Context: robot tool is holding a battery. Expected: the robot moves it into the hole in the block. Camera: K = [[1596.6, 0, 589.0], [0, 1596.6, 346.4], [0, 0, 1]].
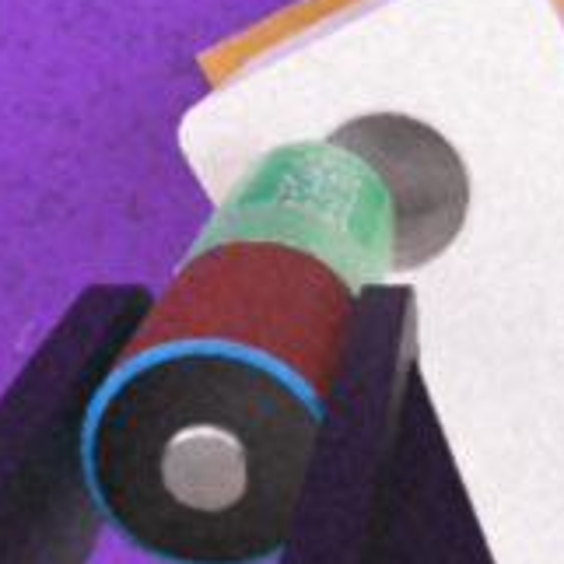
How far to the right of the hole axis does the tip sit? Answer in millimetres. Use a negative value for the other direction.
-5.6
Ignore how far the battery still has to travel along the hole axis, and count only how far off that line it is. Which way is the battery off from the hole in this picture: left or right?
left
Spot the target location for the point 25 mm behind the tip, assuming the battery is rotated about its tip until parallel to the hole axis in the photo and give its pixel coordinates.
(269, 302)
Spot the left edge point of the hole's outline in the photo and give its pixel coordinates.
(304, 196)
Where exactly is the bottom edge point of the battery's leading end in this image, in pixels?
(315, 301)
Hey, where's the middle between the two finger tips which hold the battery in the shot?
(265, 329)
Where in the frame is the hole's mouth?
(387, 195)
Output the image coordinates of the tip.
(310, 221)
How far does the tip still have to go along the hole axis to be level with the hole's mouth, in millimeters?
Unclear from nearly end-on: probably 6 to 22 mm. A look from the side would settle it.
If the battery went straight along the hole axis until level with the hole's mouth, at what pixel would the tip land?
(325, 192)
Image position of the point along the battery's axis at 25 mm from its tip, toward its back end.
(270, 317)
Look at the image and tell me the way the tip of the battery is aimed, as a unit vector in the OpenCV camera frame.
[-0.05, -0.34, 0.94]
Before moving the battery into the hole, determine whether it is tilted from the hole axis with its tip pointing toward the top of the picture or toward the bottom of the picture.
up
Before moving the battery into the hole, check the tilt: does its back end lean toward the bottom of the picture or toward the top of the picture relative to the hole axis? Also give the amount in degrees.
2° down
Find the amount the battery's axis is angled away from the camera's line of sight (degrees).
17
